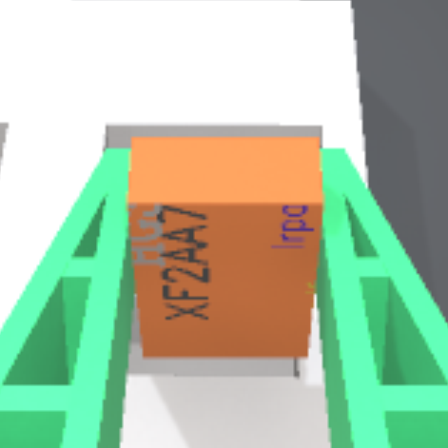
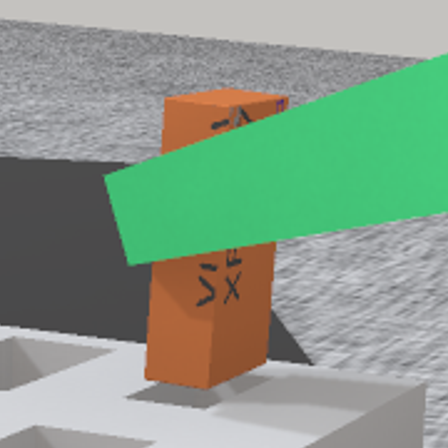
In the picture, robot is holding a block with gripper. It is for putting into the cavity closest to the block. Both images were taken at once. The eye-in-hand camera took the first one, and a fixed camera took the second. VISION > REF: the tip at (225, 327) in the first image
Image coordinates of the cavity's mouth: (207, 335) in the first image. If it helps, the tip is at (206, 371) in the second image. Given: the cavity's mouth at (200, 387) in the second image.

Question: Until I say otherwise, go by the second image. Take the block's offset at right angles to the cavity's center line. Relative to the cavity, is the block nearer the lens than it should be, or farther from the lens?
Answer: Farther
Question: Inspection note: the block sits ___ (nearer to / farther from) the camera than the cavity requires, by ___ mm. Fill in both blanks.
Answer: Farther from, 2 mm
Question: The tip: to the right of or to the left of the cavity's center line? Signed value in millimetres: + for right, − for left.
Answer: 1
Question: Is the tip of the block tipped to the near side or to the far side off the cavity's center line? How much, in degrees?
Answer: Far side, 0.3°
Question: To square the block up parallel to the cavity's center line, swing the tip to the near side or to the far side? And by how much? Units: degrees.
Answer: Near side, 0.3°
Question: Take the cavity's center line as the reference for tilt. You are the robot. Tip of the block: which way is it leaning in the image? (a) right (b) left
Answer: b
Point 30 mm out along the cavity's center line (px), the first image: (201, 174)
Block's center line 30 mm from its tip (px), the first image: (225, 172)
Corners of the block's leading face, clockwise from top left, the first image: (146, 297), (304, 297), (307, 359), (143, 359)
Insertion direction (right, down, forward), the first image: [0.01, 0.75, 0.66]
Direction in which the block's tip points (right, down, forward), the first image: [0.00, 0.72, 0.69]
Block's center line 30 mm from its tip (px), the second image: (228, 101)
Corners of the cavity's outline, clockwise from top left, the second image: (122, 398), (195, 367), (274, 377), (205, 409)
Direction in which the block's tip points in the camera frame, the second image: [-0.11, 0.96, 0.24]
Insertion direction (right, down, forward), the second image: [-0.08, 0.97, 0.25]
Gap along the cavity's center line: 1 mm
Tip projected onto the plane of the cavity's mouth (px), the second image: (206, 384)
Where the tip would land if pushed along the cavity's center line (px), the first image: (225, 334)
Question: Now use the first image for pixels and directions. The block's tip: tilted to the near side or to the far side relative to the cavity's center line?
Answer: Far side
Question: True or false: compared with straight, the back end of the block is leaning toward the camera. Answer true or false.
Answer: true
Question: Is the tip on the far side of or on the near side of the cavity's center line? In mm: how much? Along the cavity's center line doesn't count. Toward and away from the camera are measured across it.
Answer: 0 mm
